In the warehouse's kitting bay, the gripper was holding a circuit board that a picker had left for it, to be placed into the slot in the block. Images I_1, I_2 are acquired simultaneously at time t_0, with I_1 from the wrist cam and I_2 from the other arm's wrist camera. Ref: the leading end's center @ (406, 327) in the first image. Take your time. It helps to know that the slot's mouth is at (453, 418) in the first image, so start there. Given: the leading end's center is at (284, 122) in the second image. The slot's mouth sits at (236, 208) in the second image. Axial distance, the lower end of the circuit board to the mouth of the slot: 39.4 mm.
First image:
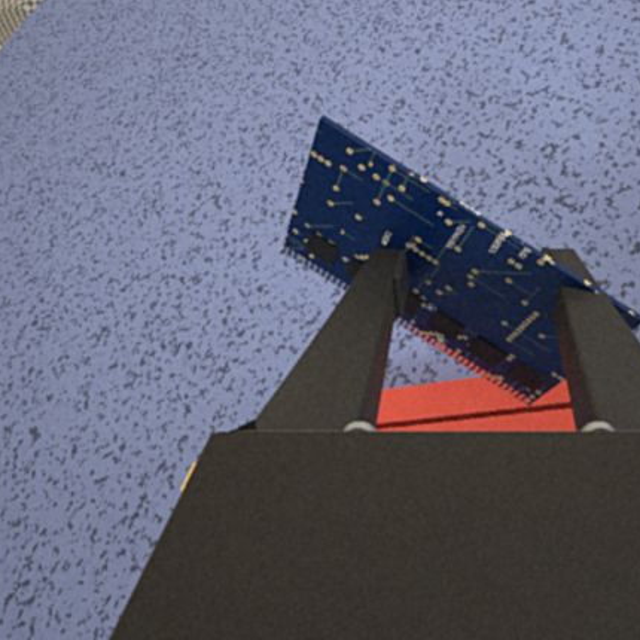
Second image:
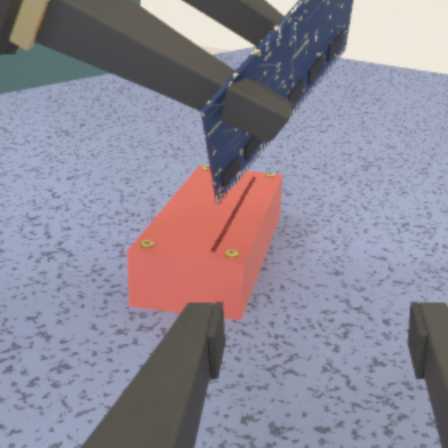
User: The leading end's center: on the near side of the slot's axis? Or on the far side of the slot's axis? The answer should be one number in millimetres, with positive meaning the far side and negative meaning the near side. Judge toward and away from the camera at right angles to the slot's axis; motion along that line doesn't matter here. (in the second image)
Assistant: -2.8
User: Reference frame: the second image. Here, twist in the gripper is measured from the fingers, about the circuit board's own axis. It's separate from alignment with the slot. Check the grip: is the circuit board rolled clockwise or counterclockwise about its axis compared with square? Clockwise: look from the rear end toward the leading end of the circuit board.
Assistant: Clockwise
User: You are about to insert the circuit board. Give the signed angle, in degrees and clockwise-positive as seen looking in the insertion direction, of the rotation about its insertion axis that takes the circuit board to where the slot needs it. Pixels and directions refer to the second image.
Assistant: -25°
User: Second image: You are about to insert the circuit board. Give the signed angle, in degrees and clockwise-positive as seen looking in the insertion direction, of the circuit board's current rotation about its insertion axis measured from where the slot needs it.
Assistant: +25°
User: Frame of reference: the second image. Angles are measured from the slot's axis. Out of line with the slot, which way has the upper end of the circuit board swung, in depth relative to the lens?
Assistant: Toward the lens
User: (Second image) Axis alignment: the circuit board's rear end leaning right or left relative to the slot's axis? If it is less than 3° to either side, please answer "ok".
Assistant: ok
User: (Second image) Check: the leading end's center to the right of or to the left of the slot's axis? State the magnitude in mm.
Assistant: Right, 17.8 mm
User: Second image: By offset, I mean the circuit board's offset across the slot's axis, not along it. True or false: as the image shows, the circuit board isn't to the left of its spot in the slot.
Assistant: True
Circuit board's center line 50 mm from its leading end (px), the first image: (466, 242)
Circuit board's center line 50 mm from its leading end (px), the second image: (287, 38)
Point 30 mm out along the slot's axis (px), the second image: (239, 140)
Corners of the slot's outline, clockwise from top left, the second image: (252, 177), (256, 177), (216, 249), (211, 249)
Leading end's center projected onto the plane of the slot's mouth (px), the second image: (278, 213)
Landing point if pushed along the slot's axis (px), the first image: (453, 366)
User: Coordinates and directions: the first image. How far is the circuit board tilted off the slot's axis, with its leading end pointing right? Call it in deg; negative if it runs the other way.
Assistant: -42
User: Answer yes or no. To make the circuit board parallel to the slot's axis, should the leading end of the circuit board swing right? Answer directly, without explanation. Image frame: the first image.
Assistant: Yes
